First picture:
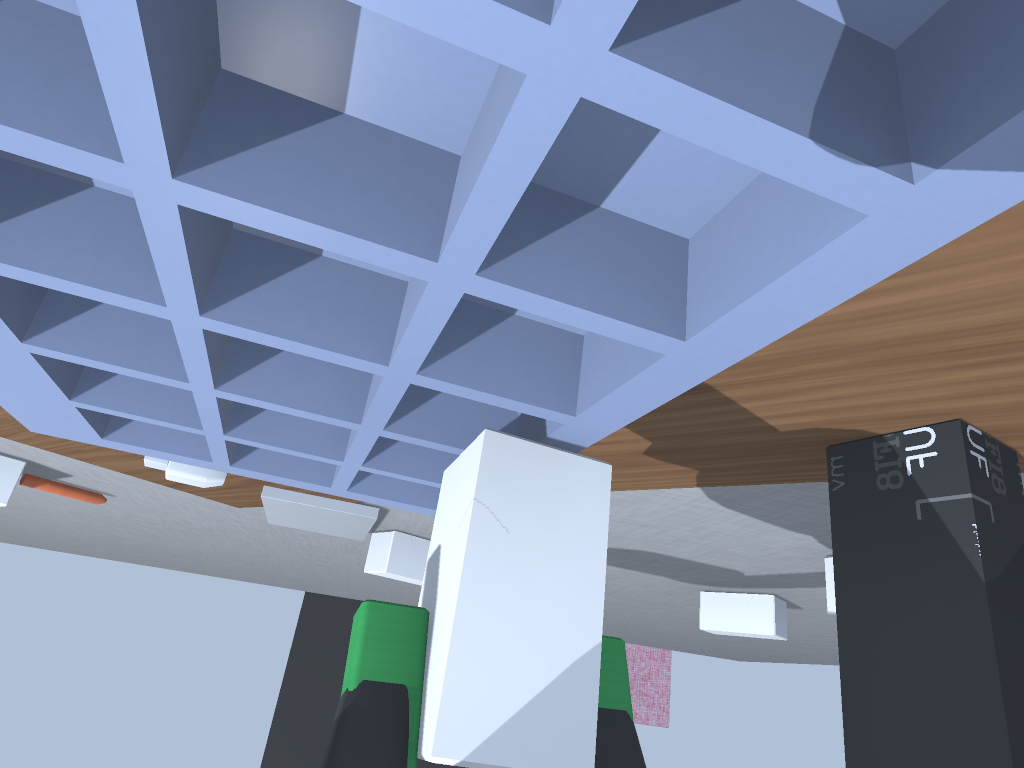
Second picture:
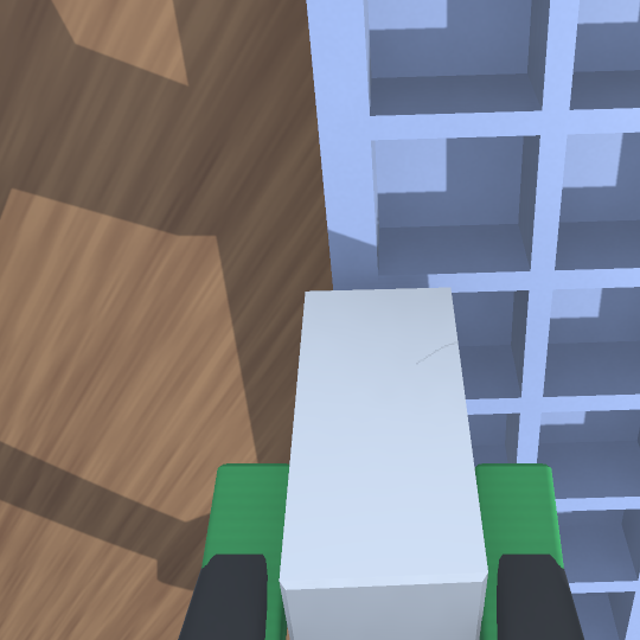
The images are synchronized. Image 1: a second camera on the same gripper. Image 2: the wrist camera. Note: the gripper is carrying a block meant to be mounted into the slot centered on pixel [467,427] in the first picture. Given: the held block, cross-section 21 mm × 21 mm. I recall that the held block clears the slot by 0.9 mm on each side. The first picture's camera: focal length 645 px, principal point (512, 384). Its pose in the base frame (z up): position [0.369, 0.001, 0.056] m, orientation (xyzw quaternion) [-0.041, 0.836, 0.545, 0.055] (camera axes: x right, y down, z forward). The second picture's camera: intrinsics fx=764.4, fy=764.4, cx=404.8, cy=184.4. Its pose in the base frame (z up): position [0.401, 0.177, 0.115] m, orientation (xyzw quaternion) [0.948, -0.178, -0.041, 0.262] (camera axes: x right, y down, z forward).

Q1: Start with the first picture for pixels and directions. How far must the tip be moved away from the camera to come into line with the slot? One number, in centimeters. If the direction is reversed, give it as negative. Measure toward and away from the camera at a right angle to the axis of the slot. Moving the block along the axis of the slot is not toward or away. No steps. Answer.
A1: -0.80

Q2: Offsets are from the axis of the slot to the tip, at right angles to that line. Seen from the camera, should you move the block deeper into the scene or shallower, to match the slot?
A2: Shallower

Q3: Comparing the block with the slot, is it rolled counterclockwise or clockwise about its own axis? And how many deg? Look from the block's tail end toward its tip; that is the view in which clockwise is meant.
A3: 1 deg clockwise

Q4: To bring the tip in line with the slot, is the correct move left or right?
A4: left

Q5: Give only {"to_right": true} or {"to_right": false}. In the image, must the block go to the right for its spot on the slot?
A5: {"to_right": false}

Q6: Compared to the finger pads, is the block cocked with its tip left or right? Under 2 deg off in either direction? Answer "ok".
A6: right

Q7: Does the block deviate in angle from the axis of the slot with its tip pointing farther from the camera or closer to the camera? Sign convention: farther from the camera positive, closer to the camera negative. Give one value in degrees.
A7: 5

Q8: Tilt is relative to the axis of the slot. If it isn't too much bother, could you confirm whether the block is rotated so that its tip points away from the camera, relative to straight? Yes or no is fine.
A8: Yes
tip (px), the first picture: (523, 465)
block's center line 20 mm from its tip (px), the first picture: (507, 589)
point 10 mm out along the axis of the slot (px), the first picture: (456, 490)
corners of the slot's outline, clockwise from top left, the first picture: (410, 383), (564, 424), (511, 461), (382, 430)
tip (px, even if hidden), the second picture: (379, 336)
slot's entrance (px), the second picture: (453, 348)
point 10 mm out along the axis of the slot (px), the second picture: (458, 395)
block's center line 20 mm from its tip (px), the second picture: (381, 449)
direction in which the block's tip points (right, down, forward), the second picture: [-0.04, -0.58, 0.81]
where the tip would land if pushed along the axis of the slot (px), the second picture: (379, 327)
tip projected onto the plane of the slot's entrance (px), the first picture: (525, 452)

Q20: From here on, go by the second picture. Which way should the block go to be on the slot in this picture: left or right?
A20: right

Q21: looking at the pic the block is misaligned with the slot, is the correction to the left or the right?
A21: to the right
